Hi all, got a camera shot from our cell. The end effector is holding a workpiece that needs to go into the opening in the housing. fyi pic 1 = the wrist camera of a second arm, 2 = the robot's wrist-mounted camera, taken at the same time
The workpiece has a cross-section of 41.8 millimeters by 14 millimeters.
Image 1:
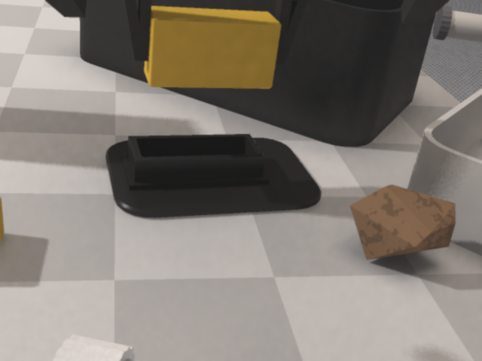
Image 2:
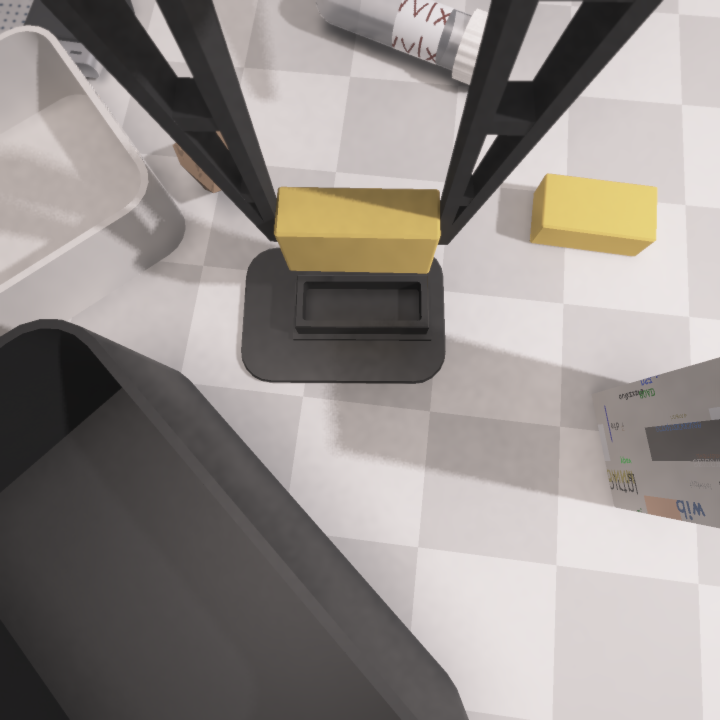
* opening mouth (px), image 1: (196, 146)
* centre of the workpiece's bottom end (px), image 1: (208, 80)
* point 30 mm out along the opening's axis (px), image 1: (203, 68)
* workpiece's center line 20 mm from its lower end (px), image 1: (213, 22)
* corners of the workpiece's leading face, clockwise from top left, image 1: (146, 73), (259, 75), (269, 88), (151, 87)
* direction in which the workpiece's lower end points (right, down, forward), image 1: [-0.12, 0.87, 0.49]
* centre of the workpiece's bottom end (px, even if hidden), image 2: (359, 251)
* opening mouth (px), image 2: (362, 300)
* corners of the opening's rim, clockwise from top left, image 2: (303, 281), (421, 281), (421, 320), (302, 320)
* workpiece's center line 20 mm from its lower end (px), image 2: (357, 216)
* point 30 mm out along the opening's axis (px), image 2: (360, 266)
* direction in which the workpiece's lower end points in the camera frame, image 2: [0.02, 0.21, 0.98]
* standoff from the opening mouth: 27.8 mm
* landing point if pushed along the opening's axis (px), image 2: (361, 285)
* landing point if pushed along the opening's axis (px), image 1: (201, 153)
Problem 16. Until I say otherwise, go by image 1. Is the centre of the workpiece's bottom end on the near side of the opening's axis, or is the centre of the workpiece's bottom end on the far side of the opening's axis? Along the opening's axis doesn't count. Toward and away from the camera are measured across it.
near side
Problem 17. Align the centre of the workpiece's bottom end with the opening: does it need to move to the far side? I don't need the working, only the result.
yes
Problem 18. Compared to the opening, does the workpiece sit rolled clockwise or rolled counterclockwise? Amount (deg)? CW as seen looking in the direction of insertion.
clockwise, 1°
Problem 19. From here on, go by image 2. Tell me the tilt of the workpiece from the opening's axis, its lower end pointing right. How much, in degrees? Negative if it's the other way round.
0
